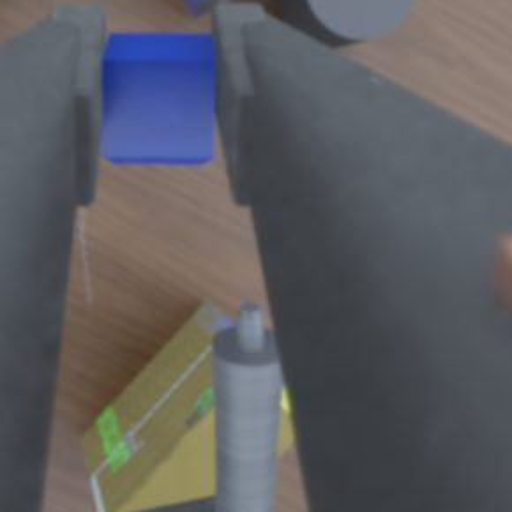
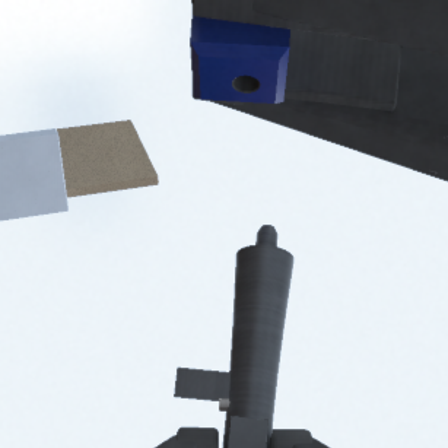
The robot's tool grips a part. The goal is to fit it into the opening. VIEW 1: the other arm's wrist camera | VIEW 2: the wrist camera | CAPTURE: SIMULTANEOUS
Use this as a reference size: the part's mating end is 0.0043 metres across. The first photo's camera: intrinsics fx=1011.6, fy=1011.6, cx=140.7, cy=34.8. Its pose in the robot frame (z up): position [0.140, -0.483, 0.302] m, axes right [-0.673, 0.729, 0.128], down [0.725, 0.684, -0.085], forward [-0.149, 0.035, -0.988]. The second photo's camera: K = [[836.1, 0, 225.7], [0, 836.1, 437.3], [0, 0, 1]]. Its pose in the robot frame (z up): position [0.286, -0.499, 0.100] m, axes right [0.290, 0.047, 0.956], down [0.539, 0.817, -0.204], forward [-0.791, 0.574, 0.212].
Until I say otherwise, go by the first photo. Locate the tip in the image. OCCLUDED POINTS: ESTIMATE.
(250, 307)

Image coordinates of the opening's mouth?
(164, 151)

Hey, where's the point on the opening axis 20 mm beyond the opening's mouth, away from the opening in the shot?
(163, 273)

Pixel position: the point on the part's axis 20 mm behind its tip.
(246, 423)

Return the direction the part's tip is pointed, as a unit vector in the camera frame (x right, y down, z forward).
[0.00, -0.97, -0.26]

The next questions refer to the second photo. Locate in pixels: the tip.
(267, 227)

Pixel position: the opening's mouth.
(246, 84)

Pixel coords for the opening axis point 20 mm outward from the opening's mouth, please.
(240, 181)

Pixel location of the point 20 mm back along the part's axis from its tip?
(258, 323)

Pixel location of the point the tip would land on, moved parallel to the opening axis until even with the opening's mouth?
(273, 126)

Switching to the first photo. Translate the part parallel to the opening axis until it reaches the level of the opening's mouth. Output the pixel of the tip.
(254, 166)

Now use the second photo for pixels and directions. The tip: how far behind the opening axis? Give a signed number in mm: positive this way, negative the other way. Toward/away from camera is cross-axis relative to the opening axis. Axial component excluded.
+13.1

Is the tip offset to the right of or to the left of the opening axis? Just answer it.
Right

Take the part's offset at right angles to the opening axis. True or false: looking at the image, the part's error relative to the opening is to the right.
True

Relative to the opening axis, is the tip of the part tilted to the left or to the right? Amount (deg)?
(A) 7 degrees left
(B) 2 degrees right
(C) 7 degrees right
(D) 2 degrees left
B

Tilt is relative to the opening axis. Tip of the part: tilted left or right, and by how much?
Right by 2°
